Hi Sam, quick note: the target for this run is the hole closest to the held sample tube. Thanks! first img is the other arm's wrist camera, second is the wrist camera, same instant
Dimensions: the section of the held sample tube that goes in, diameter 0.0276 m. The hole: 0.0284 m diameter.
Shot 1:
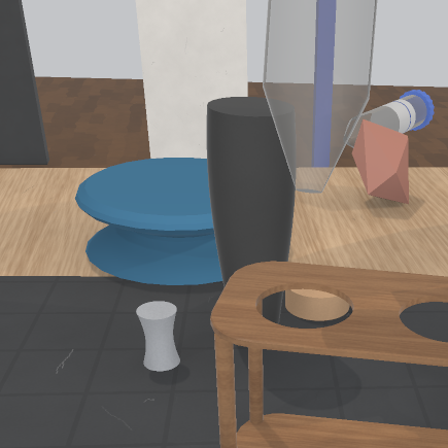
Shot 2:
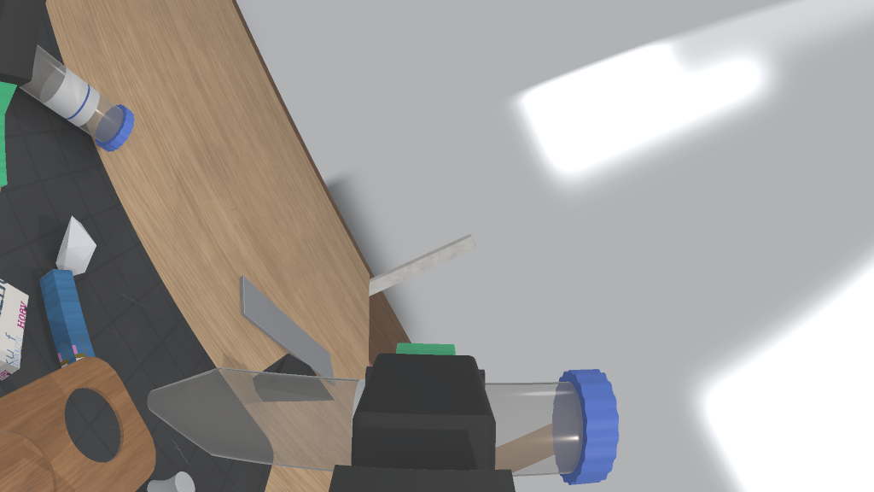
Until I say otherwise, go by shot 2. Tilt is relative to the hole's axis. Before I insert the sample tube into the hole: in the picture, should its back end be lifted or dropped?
Lifted
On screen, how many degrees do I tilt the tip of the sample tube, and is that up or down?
26°, down
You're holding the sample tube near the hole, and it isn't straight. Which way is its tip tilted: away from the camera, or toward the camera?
toward
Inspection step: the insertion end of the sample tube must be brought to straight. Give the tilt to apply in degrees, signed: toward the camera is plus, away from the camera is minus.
-5°
